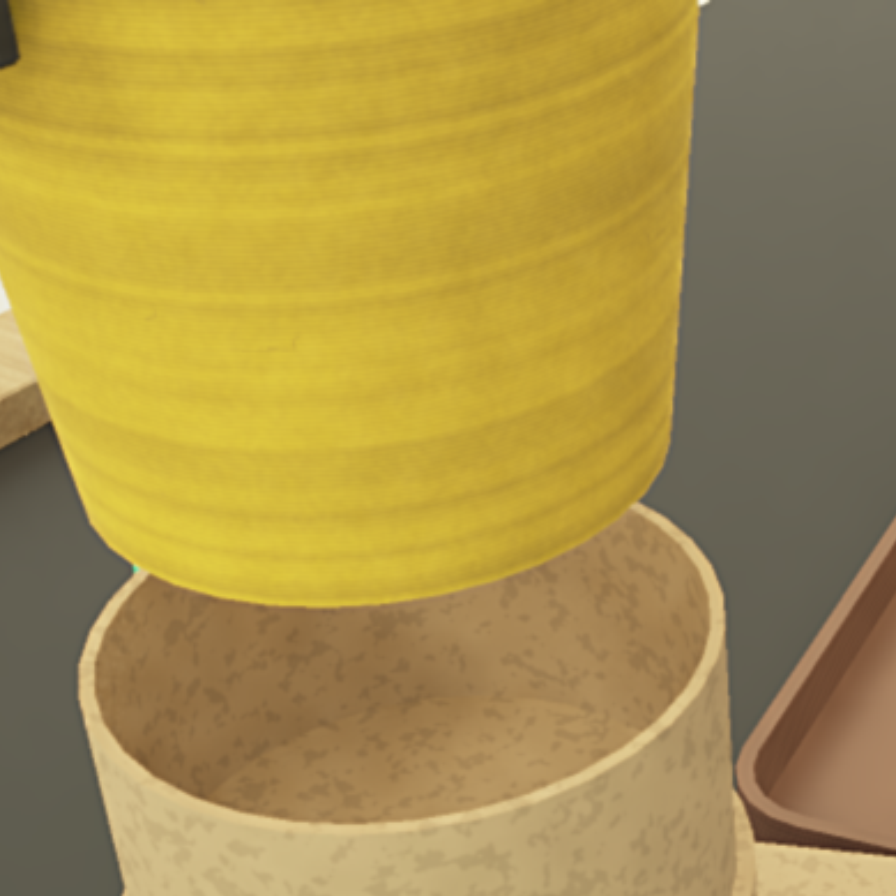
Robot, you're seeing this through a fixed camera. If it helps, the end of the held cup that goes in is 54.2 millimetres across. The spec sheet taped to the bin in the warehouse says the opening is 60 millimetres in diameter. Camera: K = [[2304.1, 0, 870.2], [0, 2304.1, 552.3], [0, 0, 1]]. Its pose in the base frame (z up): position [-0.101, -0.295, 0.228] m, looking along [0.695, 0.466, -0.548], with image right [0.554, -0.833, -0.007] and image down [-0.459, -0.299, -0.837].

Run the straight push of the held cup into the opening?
Yes. It's lined up and straight, so guide it straight in.
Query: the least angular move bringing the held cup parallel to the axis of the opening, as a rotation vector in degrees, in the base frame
[0, 0, 0]
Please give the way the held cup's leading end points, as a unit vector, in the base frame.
[0.00, 0.00, -1.00]
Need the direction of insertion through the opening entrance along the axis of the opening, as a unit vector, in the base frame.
[0.00, 0.00, -1.00]
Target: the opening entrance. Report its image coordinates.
x=407, y=628
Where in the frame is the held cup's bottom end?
x=381, y=443
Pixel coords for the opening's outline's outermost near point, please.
x=434, y=817
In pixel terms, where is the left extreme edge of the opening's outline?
x=94, y=673
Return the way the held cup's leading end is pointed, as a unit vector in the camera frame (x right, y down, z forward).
[0.01, 0.84, 0.55]
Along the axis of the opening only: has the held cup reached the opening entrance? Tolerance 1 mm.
No
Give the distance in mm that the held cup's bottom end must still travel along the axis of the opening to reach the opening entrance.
21 mm
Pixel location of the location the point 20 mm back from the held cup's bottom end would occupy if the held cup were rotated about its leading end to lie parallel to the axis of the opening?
x=353, y=249
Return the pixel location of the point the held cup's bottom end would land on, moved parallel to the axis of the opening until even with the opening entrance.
x=407, y=628
